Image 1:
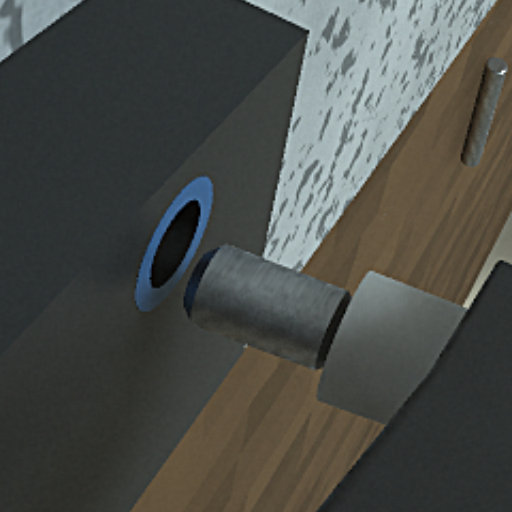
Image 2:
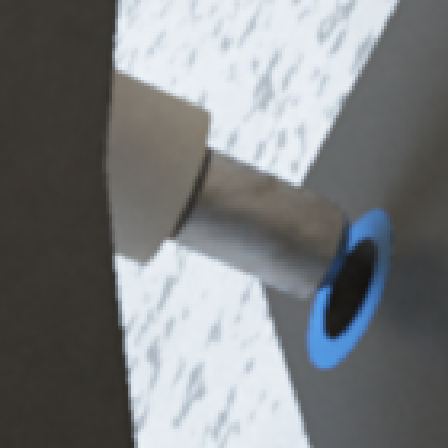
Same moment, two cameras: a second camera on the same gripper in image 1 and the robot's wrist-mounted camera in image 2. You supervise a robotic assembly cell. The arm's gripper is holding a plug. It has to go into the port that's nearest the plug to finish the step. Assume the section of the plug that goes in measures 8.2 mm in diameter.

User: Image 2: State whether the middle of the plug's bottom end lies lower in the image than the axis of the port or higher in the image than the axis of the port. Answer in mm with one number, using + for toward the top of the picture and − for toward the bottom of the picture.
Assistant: 1.8
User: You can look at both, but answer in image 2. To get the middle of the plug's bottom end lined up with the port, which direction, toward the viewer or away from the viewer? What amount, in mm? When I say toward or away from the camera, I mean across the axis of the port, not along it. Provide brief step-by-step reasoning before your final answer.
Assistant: Image 2: leading end at (334, 256), port at (350, 288)
Image 1: leading end at (197, 279), port at (175, 243)
Let g be the gap along the axis, d the offset away from image 2's camera, and s the offset downward in image 2
s ≈ -1.8 mm
In image 2 it looks 2.1 mm out along the axis: 0.94 g + 0.35 d = 2.1
In image 1 it looks 2.3 mm across the axis (down is positive): -0.91 d - 0.41 s = 2.3
Solving: g = 2.9 mm, d = -1.7 mm
=> away, 1.7 mm
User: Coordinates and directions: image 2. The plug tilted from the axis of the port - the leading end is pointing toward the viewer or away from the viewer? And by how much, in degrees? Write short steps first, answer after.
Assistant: Leading end at (334, 256)
10 mm back along its center line: (221, 207)
If it were straight, that would be at (222, 207)
The difference has a component of 1.4 px away from the viewer
At about 3.23 px/mm, that's 1.4 / 3.23 = 0.4 mm
Its rear end leans asin(0.4 / 10) = 2° that way, so its leading end points toward the viewer
=> toward, 2°
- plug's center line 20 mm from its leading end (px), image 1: (405, 358)
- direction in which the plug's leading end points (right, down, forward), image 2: [0.90, 0.41, 0.12]
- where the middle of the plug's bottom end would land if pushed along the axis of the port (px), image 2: (365, 270)
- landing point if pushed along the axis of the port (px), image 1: (167, 267)
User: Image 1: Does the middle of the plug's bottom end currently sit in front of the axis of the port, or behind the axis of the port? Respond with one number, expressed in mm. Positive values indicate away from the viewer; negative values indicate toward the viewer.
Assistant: 1.0
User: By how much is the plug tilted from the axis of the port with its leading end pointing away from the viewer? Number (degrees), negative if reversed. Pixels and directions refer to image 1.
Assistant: -1
